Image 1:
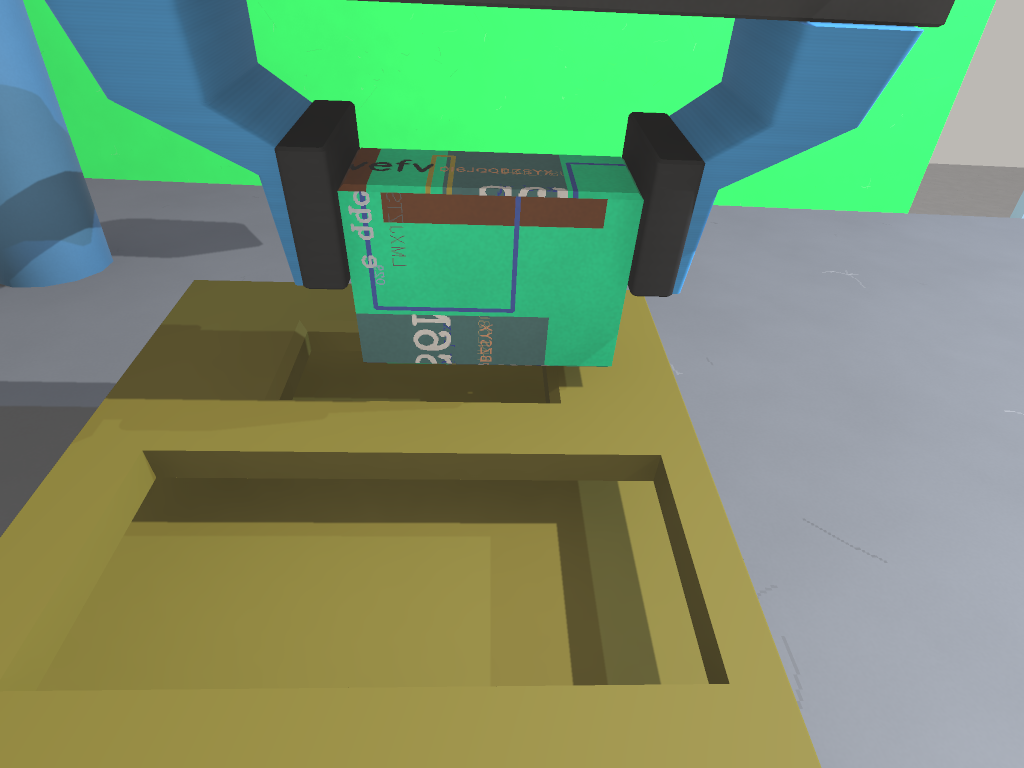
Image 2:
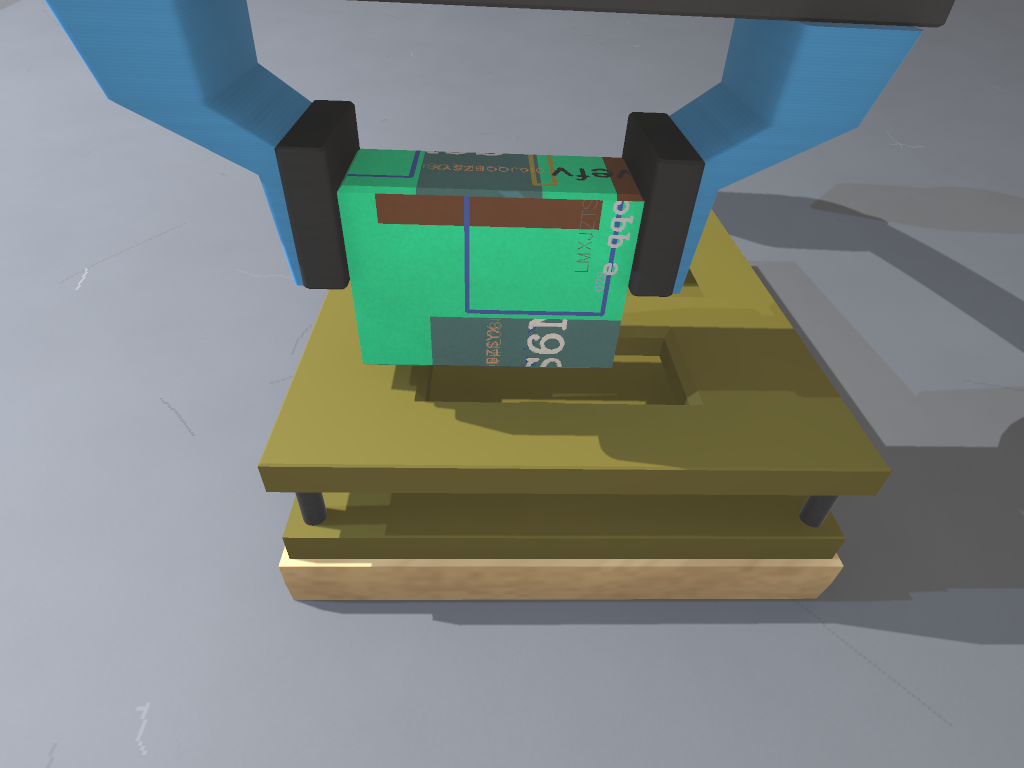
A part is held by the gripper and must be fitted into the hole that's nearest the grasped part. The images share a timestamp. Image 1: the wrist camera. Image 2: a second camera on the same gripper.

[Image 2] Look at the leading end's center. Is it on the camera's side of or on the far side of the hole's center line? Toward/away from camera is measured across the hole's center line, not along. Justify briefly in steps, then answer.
Image 2: leading end at (488, 341), hole at (555, 360)
Image 1: leading end at (488, 339), hole at (421, 358)
Let g be the gap along the axis, d the offset away from image 2's camera, and s the offset to the right in image 2
s ≈ -15.2 mm
In image 2 it looks 2.7 mm out along the axis: 0.79 g + 0.61 d + 0.04 s = 2.7
In image 1 it looks 3.2 mm out along the axis: 0.79 g - 0.6 d + 0.13 s = 3.2
Solving: g = 5.4 mm, d = -1.5 mm
Answer: camera's side
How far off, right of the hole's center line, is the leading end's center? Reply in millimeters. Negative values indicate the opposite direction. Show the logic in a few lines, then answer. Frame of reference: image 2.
Leading end at (488, 341), hole at (555, 360)
Gap along the axis ≈ 5.4 mm
Pushed straight in, it lands at (488, 360)
Its miss has a component of 66.5 px left
Scale that way ≈ 4.37 px/mm
Offset = 66.5 / 4.37 = 15.2 mm
Answer: -15.2
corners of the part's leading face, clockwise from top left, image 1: (380, 315), (594, 319), (606, 366), (368, 362)
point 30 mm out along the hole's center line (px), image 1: (412, 236)
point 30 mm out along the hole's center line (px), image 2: (568, 240)
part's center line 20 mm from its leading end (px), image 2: (490, 260)
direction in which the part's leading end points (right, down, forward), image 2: [-0.04, 0.76, 0.64]
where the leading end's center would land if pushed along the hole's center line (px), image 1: (488, 359)
